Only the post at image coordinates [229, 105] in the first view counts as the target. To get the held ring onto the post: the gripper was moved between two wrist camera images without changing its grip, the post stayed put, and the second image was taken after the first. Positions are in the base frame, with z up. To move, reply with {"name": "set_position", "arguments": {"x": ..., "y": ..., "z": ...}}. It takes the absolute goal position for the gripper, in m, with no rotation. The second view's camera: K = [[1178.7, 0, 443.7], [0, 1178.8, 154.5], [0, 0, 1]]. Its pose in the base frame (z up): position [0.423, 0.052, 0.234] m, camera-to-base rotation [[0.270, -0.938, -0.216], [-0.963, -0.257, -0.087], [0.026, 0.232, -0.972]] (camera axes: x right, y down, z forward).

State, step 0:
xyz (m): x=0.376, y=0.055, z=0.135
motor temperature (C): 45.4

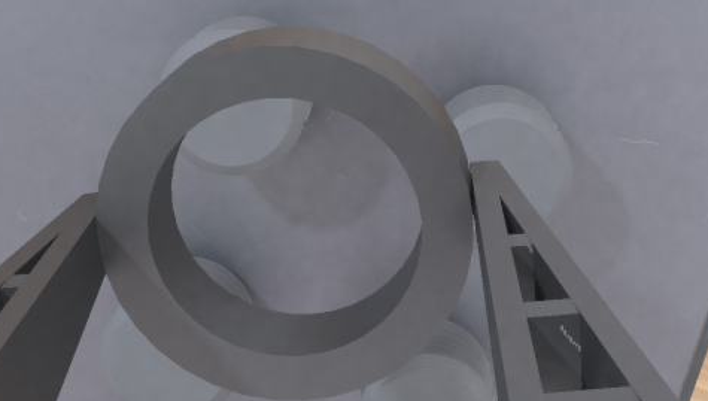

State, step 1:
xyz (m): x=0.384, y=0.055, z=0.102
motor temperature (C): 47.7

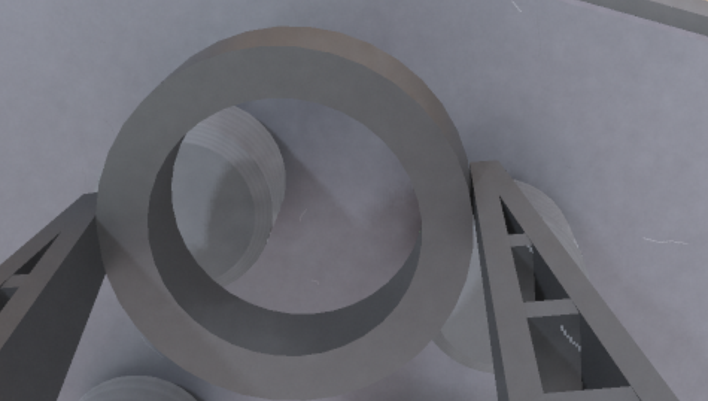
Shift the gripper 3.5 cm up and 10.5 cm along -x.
{"name": "set_position", "arguments": {"x": 0.279, "y": 0.055, "z": 0.137}}
